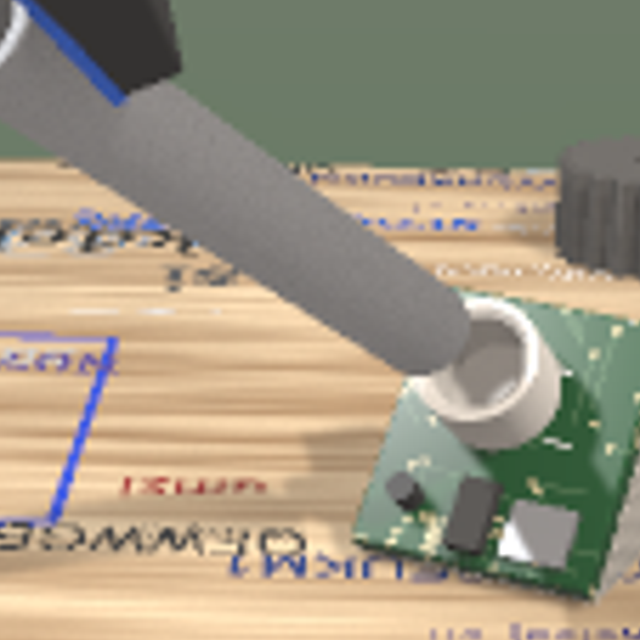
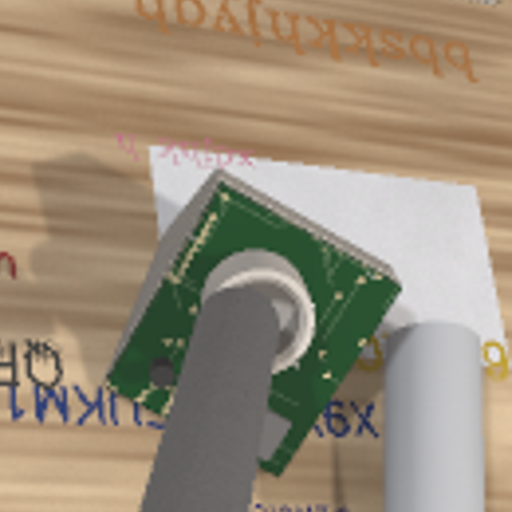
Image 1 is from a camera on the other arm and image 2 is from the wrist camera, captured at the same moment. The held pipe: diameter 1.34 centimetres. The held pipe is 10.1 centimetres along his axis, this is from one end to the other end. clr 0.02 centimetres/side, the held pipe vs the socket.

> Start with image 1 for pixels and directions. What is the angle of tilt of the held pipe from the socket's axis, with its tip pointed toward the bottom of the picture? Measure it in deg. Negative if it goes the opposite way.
-5
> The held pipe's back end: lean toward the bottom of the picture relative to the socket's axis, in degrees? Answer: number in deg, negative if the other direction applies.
5
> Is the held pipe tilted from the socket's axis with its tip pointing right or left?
right
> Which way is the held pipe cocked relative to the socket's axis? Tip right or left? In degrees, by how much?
7° right
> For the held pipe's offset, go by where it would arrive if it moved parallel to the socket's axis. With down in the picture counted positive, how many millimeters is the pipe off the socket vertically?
-1.4 mm
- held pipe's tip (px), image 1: (424, 329)
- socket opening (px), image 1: (474, 358)
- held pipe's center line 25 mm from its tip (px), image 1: (338, 271)
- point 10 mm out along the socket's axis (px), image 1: (453, 331)
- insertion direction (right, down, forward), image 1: [0.27, 0.43, 0.86]
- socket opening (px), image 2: (259, 323)
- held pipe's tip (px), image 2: (238, 325)
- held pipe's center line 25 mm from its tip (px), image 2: (224, 385)
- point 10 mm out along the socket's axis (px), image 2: (264, 342)
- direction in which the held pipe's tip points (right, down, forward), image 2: [0.13, -0.48, 0.87]
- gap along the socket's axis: 8.5 mm
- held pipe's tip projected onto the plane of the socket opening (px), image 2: (234, 310)
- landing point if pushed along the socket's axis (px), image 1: (443, 353)
